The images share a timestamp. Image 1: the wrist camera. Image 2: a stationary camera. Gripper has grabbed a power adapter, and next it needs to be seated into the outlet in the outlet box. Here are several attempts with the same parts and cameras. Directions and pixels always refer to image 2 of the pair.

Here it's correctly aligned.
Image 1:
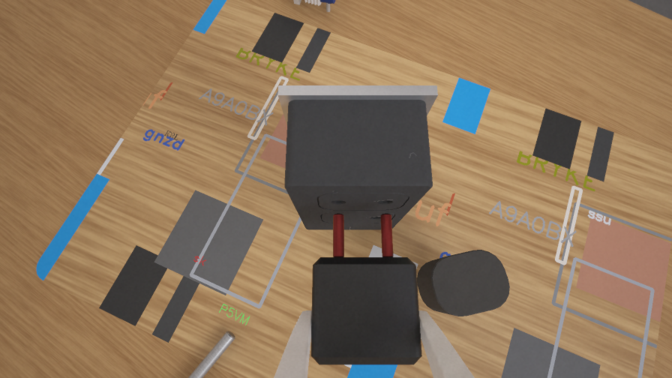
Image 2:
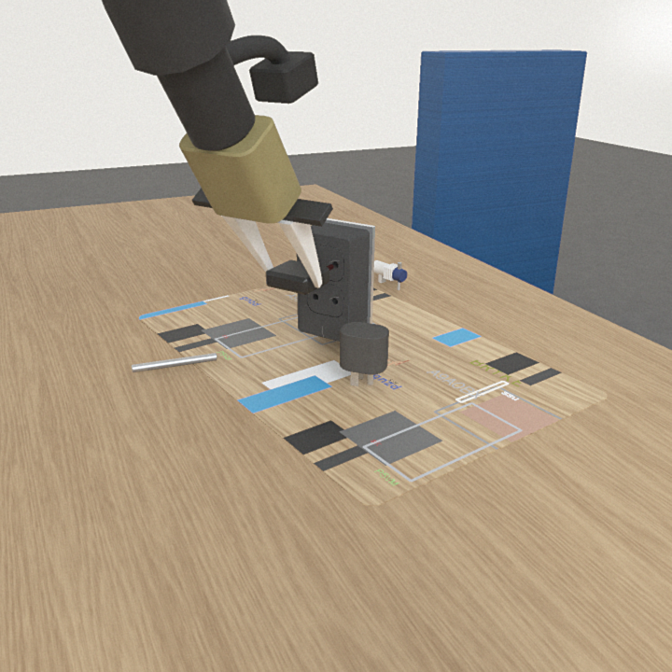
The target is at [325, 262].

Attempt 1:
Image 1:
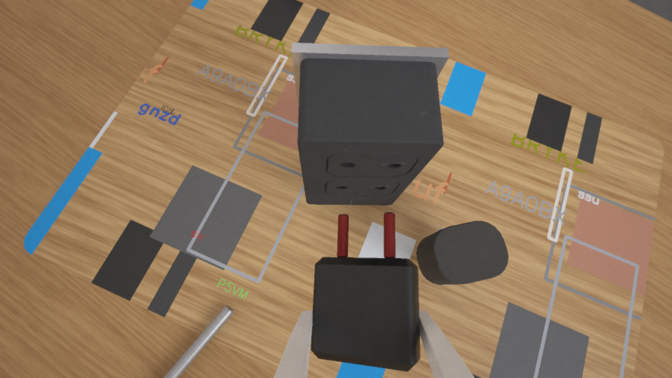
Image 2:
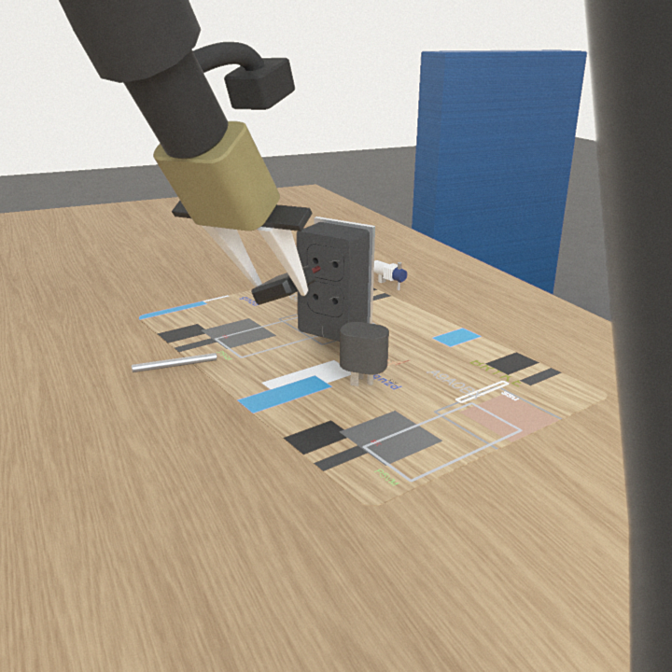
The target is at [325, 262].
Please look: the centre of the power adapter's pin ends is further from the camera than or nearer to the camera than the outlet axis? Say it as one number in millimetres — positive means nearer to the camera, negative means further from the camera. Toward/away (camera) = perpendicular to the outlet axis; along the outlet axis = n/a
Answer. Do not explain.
-2.7
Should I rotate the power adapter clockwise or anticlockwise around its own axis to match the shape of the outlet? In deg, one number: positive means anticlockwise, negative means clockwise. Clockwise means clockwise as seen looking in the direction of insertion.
-25.5
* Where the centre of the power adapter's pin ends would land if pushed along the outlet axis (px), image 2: [322, 264]

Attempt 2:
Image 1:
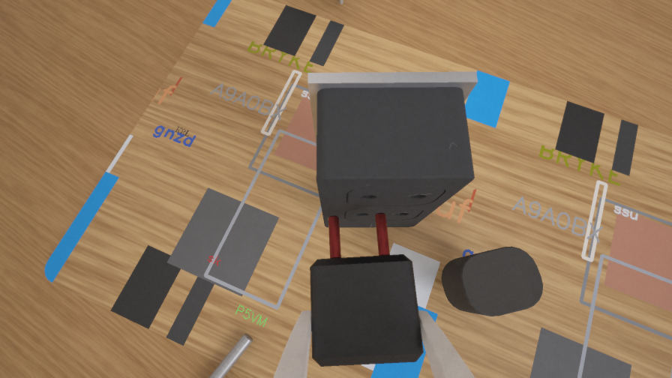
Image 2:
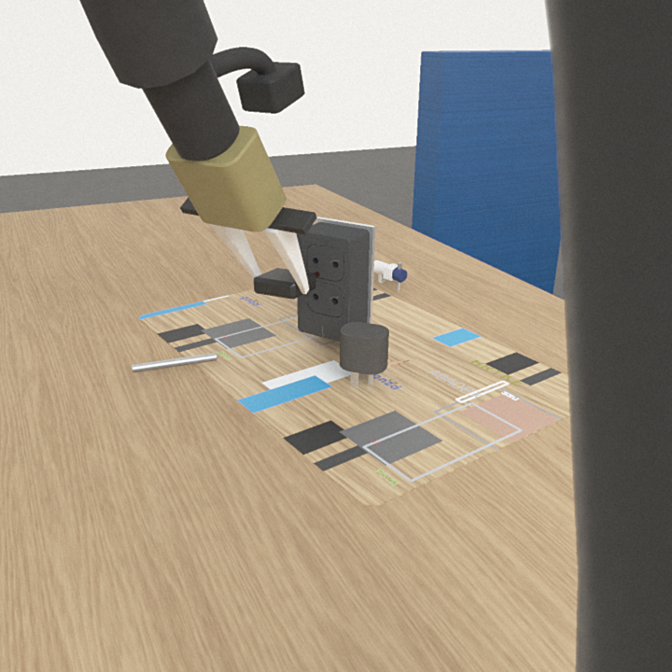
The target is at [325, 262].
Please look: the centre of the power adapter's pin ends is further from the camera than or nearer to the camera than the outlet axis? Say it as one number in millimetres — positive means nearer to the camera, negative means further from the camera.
-16.4
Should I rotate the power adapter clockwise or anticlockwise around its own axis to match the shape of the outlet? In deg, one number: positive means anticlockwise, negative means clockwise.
-2.4
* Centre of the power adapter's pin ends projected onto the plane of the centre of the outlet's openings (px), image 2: [311, 270]

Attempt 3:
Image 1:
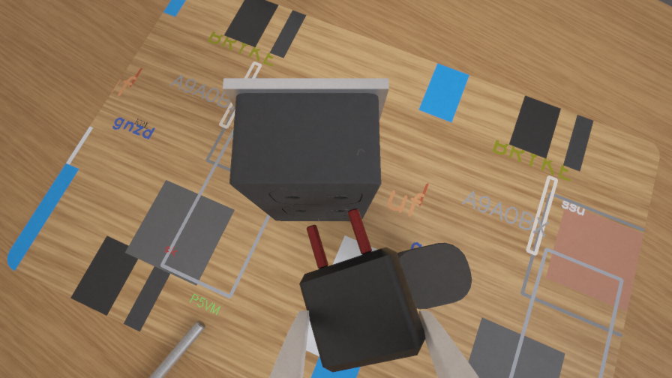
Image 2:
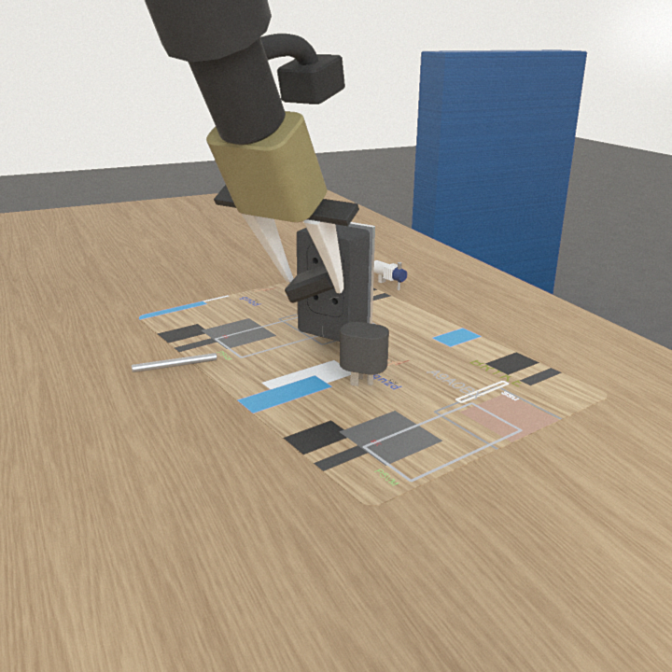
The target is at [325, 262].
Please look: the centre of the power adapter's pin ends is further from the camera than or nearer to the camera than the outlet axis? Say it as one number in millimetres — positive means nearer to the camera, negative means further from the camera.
4.8
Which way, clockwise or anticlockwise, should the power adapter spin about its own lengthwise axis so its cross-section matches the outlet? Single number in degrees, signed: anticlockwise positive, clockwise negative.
-25.0
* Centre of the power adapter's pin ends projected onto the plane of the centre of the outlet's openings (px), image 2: [331, 264]

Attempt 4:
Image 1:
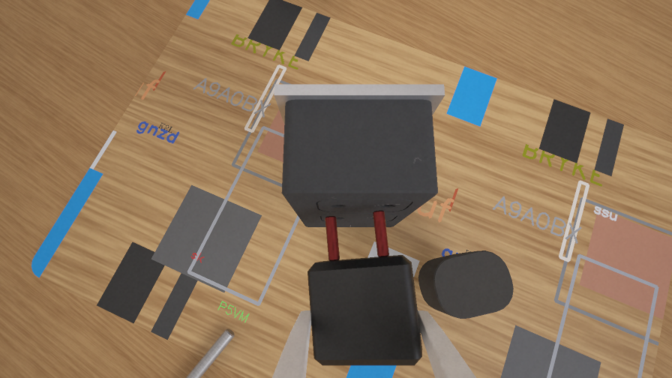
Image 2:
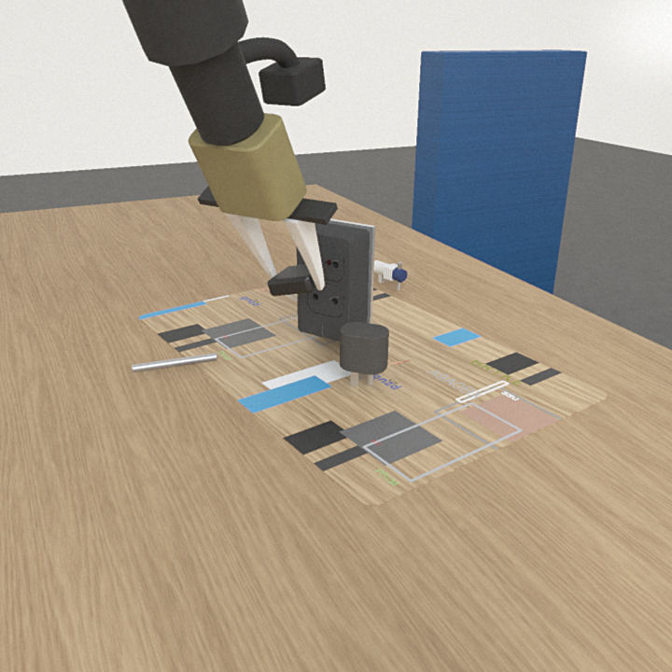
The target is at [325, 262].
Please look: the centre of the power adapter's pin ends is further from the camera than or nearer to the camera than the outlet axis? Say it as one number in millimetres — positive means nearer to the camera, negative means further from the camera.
-3.1
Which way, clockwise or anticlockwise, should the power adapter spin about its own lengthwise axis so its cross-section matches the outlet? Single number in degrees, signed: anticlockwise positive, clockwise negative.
-15.0
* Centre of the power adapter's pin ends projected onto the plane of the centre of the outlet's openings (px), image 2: [321, 262]

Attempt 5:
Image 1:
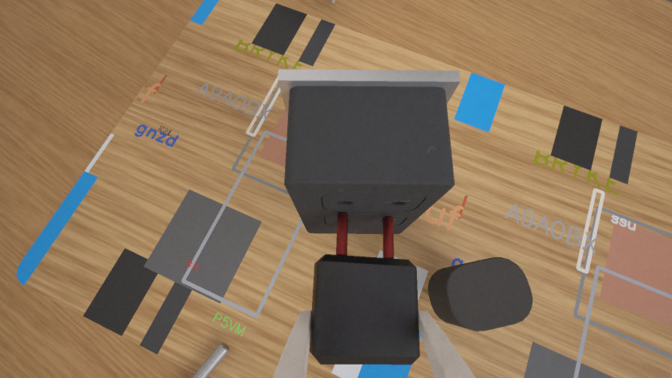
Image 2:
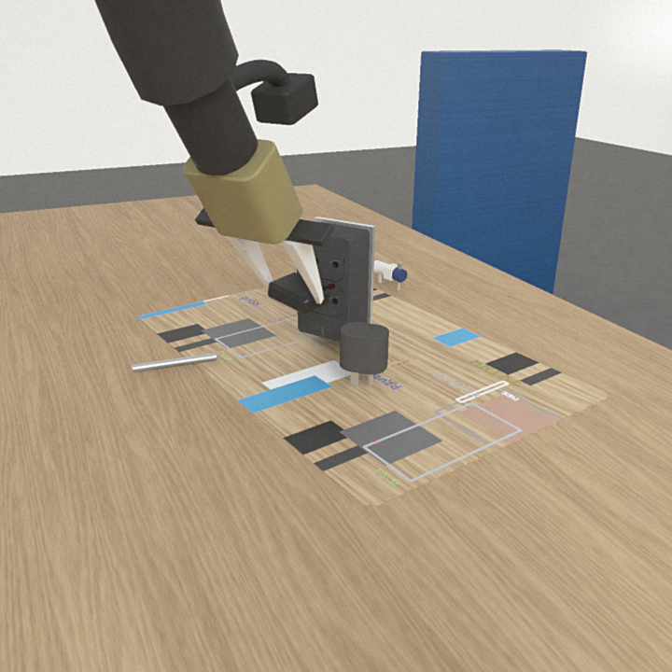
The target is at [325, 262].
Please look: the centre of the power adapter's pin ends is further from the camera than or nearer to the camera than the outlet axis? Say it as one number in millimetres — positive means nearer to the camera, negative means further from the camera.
-9.1
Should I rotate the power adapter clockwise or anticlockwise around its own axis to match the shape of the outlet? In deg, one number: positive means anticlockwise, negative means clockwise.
12.0
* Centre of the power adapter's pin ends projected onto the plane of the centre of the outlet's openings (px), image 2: [324, 280]
